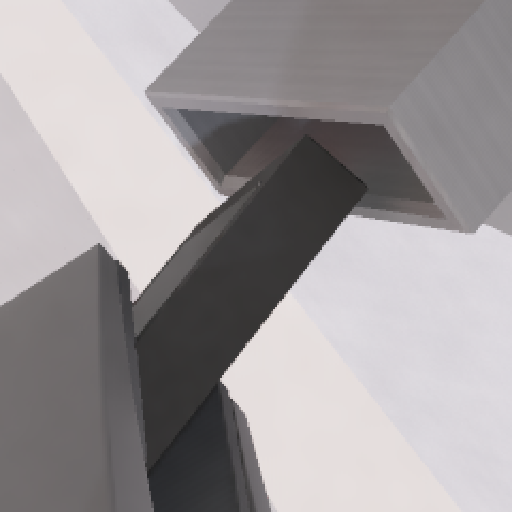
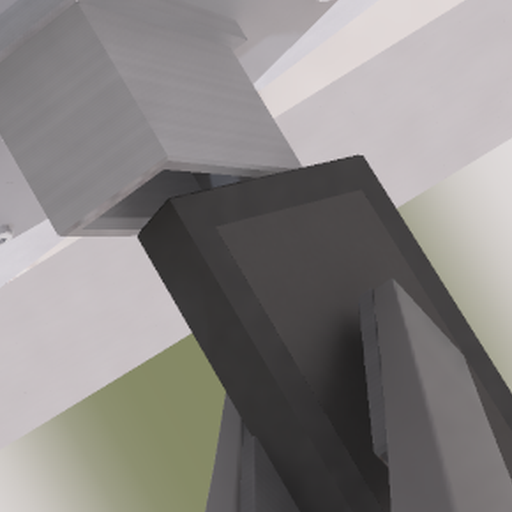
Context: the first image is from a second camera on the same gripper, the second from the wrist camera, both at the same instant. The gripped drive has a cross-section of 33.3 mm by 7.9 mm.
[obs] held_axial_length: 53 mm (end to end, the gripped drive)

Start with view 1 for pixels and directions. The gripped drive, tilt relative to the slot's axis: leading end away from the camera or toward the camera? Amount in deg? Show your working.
If it were straight, the gripped drive would be seen about 68° from end-on
It's seen about 66° from end-on
Its rear end leans 68 - 66 = 2° toward the camera, so its leading end points away from the camera
Answer: Away, 2 degrees
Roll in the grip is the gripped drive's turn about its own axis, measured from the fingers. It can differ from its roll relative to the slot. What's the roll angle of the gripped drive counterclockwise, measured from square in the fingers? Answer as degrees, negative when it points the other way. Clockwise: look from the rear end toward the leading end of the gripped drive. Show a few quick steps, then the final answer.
Across its leading end, its midline runs from (252, 182) to (304, 226)
Square in the fingers, that would run from (259, 180) to (296, 228)
So it's rolled about 25° counterclockwise
Answer: 25
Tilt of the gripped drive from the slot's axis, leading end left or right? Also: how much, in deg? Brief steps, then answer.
Leading end at (278, 204)
20 mm back along its center line: (163, 348)
If it were straight, that would be at (152, 343)
The difference has a component of 11.7 px right
At about 10.07 px/mm, that's 11.7 / 10.07 = 1.2 mm
Its rear end leans asin(1.2 / 20) = 3° that way, so its leading end points left
Answer: Left, 3 degrees
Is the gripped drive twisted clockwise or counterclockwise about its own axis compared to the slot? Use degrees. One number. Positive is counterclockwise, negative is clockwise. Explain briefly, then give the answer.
Across its leading end, its midline runs from (252, 182) to (304, 226)
Matched to the slot, that would run from (259, 180) to (296, 228)
So it's rolled about 25° counterclockwise
Answer: 25
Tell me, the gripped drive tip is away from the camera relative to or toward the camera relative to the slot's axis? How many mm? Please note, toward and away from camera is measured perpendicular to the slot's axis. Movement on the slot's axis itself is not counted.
Away, 7.3 mm
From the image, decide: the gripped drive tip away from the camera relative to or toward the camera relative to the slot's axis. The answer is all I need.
Away
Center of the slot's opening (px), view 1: (292, 159)
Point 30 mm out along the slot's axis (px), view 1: (93, 376)
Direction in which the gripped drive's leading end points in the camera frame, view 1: [0.61, -0.73, 0.31]
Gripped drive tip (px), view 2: (254, 191)
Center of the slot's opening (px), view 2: (195, 202)
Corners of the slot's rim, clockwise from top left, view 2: (92, 224), (160, 174), (281, 184), (222, 225)
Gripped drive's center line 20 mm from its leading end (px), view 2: (337, 329)
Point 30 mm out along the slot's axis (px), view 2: (323, 419)
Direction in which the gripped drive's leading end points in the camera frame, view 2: [-0.50, -0.84, 0.21]
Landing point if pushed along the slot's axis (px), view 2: (247, 179)
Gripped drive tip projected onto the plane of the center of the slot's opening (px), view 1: (288, 193)
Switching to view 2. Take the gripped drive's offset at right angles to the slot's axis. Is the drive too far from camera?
Yes
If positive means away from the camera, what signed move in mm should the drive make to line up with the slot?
-3.3 mm
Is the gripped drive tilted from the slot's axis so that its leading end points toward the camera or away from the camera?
Away
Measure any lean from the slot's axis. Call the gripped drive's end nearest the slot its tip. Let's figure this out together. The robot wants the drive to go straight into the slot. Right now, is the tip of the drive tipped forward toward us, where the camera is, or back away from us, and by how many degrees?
Back away from us, 4 degrees.
